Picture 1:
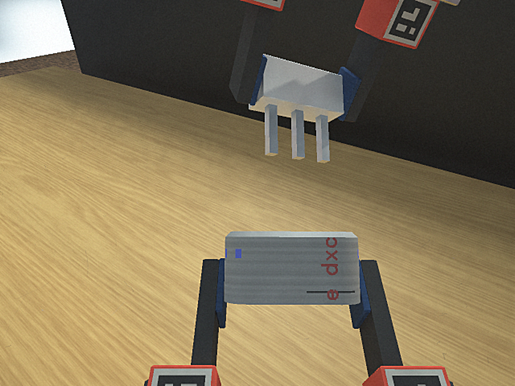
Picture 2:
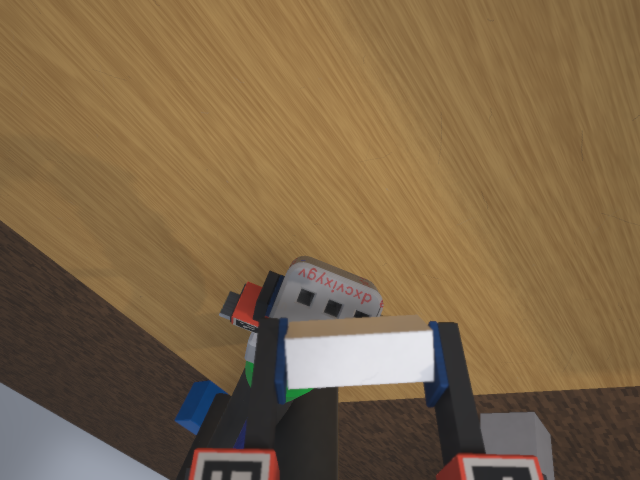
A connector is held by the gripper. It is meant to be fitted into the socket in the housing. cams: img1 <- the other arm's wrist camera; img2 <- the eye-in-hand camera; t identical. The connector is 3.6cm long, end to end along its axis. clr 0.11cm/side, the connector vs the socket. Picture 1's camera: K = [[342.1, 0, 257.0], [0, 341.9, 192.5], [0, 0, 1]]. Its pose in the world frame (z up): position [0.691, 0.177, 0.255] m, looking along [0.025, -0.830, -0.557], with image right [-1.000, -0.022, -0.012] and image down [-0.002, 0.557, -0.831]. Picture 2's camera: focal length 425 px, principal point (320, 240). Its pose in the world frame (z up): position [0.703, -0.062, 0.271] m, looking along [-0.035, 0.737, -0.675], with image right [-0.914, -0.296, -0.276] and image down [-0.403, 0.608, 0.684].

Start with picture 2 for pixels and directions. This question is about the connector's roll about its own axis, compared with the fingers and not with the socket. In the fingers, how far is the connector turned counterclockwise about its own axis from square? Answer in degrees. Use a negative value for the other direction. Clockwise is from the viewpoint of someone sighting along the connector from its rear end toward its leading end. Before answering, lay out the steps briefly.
Across its leading end, its midline runs from (309, 325) to (391, 320)
Square in the fingers, that would run from (308, 321) to (391, 323)
So it's rolled about 5° counterclockwise
=> 5
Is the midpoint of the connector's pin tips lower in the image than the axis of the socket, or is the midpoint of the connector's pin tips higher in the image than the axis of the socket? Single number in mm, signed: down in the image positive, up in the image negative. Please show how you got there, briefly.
Leading end at (350, 322), socket at (333, 308)
Gap along the axis ≈ 29.6 mm
Pushed straight in, it lands at (345, 301)
Its miss has a component of 7.5 px up in the image
Scale that way ≈ 2.42 px/mm
Offset = 7.5 / 2.42 = 3.1 mm
=> -3.1
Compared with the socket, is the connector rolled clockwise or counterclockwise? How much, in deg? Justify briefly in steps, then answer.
Across its leading end, its midline runs from (309, 325) to (391, 320)
Matched to the socket, that would run from (311, 307) to (388, 337)
So it's rolled about 25° counterclockwise
=> 25 degrees counterclockwise
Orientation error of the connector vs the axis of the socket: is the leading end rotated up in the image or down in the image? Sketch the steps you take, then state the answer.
Leading end at (350, 322)
30 mm back along its center line: (357, 352)
If it were straight, that would be at (357, 355)
The difference has a component of 3.8 px up in the image
At about 3.65 px/mm, that's 3.8 / 3.65 = 1.0 mm
Its rear end leans asin(1.0 / 30) = 2° that way, so its leading end points down in the image
=> down
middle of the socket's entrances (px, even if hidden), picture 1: (291, 233)
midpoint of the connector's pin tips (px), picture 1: (298, 158)
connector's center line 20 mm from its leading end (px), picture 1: (297, 110)
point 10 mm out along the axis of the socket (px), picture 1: (291, 206)
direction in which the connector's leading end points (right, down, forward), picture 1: [0.00, 0.98, -0.18]
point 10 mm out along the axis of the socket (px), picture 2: (333, 315)
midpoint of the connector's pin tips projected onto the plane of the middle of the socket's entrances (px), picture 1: (299, 233)
